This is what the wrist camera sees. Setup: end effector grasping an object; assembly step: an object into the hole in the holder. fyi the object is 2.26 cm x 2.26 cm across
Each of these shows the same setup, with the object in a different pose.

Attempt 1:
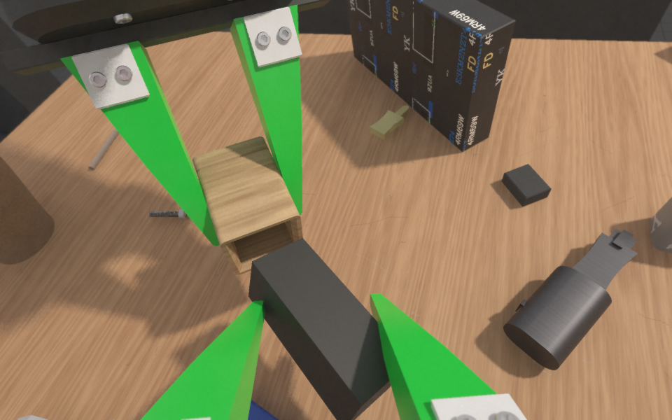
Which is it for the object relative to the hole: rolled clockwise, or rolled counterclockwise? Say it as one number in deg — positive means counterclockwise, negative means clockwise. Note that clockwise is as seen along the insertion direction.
-18
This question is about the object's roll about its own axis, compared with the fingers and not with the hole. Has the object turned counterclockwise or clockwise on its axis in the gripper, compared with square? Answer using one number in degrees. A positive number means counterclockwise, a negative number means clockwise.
-15
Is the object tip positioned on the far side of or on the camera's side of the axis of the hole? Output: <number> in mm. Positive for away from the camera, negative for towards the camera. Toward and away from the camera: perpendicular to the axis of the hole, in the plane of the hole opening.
-3
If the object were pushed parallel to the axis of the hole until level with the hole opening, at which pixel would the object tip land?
(266, 244)

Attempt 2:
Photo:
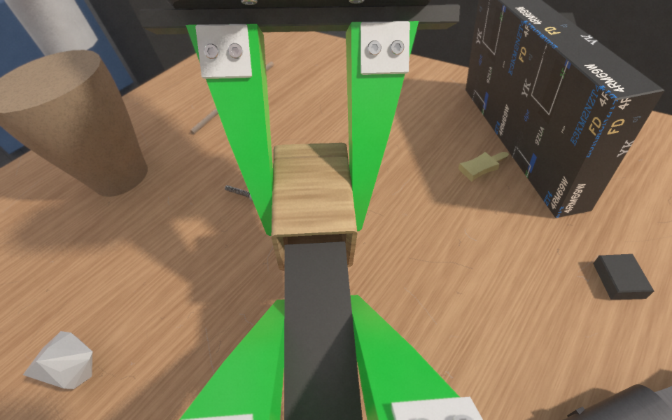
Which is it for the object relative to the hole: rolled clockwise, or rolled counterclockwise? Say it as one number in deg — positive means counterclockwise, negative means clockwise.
0
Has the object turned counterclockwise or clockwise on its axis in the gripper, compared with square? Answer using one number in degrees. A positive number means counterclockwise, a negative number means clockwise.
0
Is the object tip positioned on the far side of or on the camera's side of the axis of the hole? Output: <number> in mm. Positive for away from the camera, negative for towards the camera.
0
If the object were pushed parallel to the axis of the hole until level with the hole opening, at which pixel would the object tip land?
(315, 252)

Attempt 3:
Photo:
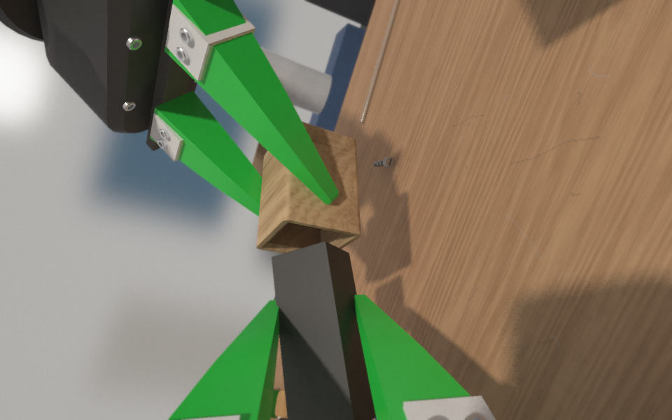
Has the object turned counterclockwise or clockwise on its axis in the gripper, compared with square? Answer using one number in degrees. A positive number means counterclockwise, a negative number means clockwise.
26
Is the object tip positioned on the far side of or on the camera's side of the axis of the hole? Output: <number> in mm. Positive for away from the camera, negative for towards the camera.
1
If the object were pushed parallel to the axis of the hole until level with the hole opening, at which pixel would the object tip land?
(312, 243)

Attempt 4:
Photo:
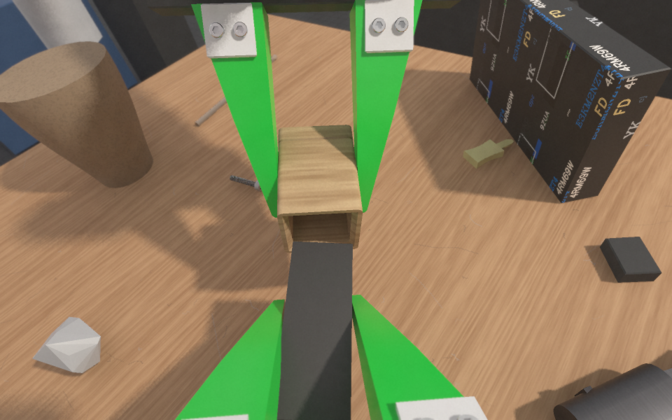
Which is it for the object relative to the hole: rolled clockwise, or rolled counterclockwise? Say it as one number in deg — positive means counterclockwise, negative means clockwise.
-1
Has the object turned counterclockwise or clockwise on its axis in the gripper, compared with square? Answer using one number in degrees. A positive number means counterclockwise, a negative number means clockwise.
0
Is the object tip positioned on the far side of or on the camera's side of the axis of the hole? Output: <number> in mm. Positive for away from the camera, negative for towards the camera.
5
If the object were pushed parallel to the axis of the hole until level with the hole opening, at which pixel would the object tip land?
(321, 239)

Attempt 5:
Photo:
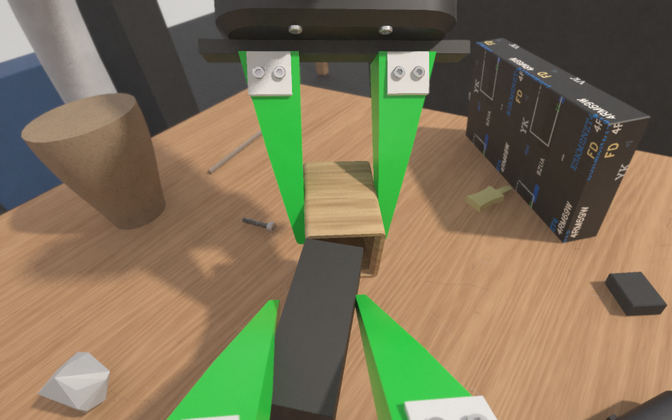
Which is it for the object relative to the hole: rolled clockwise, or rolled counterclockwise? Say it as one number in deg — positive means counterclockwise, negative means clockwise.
2
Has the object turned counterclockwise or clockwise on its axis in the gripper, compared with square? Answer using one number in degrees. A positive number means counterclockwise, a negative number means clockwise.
0
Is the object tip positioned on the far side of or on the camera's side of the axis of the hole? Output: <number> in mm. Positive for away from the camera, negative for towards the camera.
-5
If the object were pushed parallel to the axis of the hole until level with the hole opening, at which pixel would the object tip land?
(333, 253)

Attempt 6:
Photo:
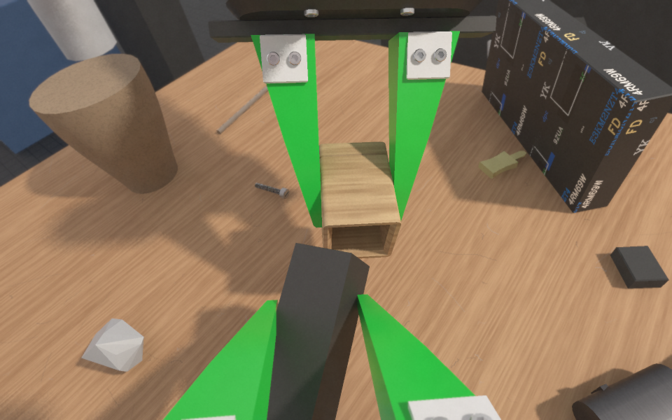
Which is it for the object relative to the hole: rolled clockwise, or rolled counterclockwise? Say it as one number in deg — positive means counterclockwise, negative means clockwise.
21
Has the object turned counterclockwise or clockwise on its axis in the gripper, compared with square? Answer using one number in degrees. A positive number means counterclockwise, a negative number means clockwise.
24
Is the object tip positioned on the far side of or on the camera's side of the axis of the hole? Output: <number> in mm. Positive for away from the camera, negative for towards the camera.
-15
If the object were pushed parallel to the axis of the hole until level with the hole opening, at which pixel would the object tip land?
(331, 227)

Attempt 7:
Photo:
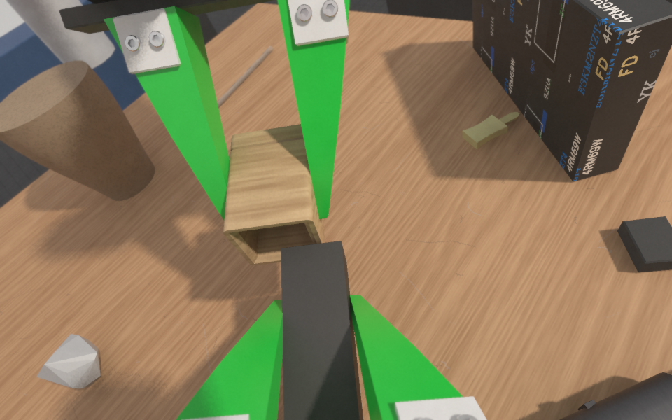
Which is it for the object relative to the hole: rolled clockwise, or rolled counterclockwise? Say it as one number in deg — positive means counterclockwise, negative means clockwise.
-1
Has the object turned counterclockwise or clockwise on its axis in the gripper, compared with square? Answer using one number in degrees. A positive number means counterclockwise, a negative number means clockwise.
8
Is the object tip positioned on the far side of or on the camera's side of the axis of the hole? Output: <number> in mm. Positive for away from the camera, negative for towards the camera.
7
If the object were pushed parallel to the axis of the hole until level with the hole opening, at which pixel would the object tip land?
(315, 251)

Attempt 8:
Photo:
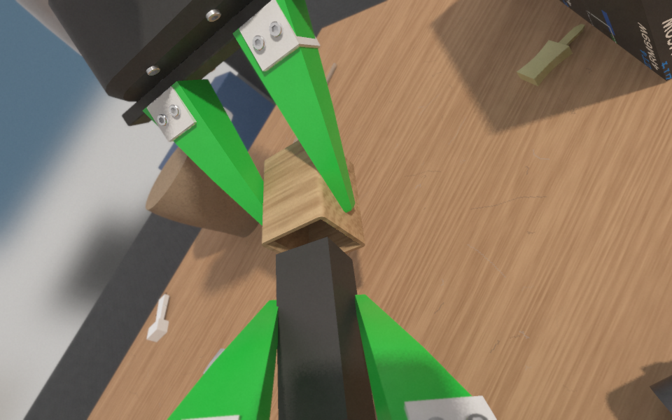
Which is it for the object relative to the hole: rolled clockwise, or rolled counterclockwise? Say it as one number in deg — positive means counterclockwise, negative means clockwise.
-9
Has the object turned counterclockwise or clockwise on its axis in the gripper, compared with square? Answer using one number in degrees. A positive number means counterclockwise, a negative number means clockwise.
27
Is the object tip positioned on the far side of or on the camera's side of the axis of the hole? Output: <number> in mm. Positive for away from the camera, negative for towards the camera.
-2
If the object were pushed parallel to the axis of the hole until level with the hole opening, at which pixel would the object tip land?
(314, 242)
